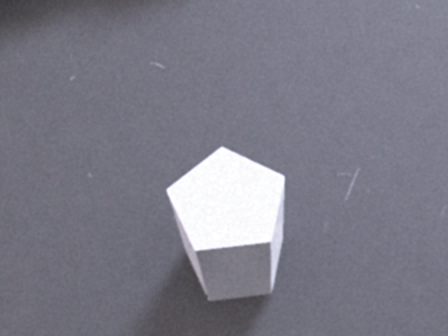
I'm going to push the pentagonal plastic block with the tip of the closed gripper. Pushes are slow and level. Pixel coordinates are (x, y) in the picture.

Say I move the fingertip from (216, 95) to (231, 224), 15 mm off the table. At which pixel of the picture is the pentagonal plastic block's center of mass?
(232, 231)

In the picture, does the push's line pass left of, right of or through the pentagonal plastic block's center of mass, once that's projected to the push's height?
Through it

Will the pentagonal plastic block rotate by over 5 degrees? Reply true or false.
false
